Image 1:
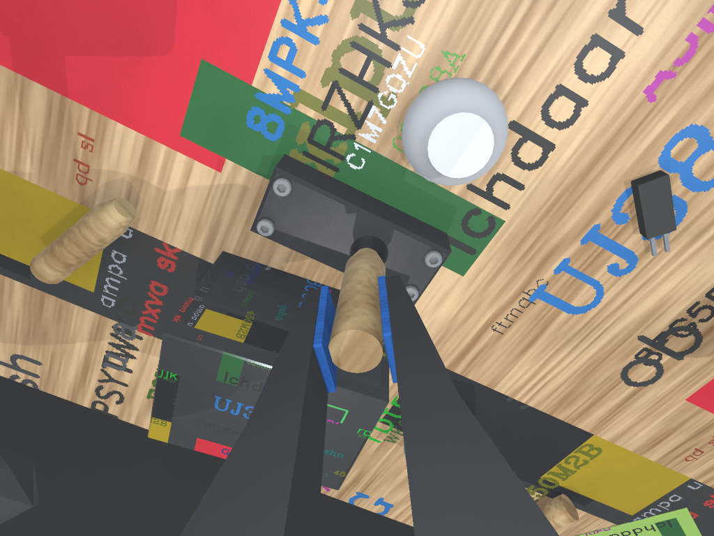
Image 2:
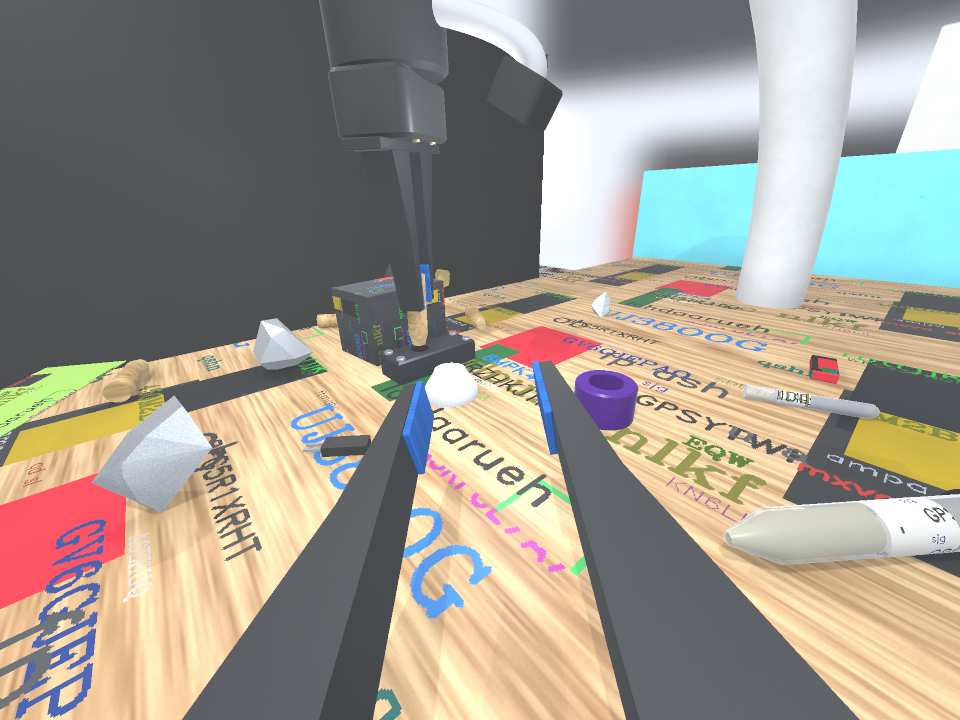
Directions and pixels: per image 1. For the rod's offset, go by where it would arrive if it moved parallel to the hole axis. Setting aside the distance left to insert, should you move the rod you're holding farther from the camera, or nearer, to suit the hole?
Nearer

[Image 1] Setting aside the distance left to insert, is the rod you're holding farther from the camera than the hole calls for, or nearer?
Farther

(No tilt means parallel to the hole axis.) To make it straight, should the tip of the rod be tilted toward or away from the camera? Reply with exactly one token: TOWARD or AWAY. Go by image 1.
TOWARD

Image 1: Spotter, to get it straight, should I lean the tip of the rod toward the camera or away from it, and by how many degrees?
Toward the camera, 2°

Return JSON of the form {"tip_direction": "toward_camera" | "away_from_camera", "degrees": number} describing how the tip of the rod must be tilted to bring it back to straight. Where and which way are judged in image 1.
{"tip_direction": "toward_camera", "degrees": 2}

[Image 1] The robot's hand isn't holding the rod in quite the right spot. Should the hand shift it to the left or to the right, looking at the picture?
It should shift it to the right.
